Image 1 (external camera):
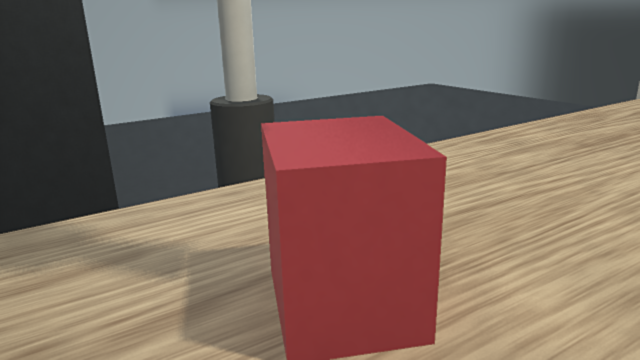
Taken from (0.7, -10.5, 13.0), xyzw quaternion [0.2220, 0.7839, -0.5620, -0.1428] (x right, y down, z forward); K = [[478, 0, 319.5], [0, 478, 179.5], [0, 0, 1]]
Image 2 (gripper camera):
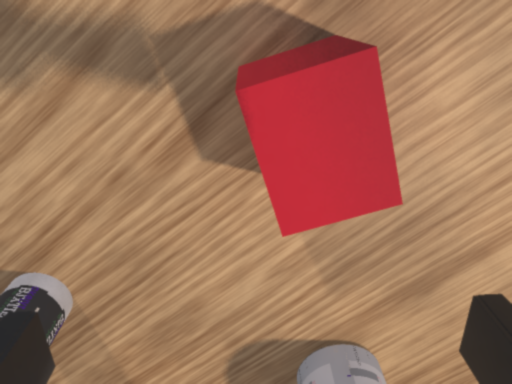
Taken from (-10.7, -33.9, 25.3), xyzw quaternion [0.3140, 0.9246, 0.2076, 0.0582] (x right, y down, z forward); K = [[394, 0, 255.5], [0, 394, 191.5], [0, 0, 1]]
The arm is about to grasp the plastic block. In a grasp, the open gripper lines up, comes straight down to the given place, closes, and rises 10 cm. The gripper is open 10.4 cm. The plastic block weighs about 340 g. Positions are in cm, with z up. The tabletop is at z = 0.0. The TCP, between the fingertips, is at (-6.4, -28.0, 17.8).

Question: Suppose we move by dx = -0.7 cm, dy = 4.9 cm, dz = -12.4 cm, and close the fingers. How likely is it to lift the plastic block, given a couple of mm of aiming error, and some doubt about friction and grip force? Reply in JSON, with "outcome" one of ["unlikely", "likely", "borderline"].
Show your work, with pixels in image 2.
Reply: Open fingertips: (221, 218) and (403, 212)
Their height above the table: 5.4 cm
Way in: clear.
The fingers overlap it by 2.7 cm from their tips.
They meet a corner or a slope.
That's too steep for friction to hold.
Answer: {"outcome": "unlikely"}
